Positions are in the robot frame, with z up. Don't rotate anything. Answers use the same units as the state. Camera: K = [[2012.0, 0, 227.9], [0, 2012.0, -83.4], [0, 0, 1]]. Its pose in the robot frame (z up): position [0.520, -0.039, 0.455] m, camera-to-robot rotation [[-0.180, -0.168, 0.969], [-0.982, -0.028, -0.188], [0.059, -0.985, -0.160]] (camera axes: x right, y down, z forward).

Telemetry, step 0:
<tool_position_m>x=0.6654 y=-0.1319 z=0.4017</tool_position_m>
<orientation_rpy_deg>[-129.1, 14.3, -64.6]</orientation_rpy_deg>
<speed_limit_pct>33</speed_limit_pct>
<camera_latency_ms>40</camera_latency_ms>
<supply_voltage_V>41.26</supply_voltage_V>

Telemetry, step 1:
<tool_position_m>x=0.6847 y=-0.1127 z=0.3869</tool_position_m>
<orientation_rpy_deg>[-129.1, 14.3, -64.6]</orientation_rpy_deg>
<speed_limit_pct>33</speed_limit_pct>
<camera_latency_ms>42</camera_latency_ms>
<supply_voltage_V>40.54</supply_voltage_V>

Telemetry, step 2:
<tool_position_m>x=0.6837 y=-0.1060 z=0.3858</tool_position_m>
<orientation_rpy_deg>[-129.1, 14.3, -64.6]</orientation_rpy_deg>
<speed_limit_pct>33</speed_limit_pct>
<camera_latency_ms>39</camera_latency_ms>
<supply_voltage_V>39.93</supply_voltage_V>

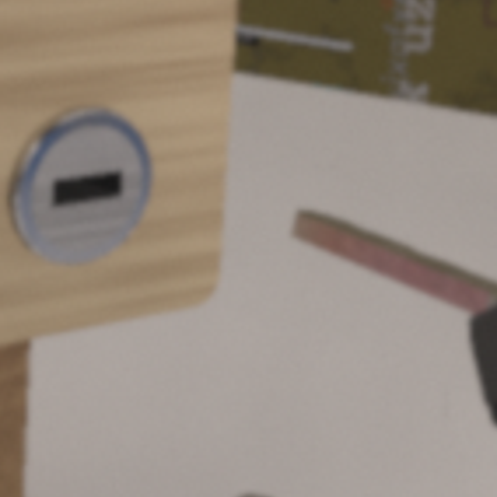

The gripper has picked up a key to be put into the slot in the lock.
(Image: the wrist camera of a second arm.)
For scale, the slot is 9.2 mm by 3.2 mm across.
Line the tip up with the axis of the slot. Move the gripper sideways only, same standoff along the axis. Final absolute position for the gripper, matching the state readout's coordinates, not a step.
x=0.6774 y=-0.0927 z=0.3855
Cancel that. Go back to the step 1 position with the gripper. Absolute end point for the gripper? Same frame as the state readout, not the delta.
x=0.6847 y=-0.1127 z=0.3869
